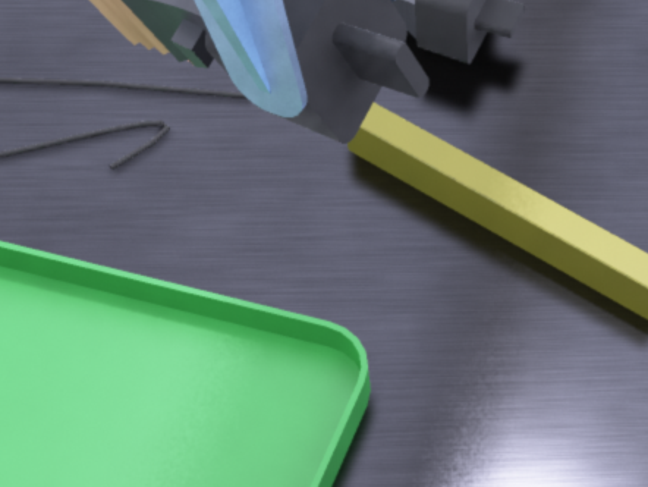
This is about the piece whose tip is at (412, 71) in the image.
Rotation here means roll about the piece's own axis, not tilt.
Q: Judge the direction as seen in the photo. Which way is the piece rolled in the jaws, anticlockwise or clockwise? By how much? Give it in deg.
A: 17° anticlockwise
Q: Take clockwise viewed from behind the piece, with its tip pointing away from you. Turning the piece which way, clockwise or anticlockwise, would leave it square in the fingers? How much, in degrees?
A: 17° anticlockwise
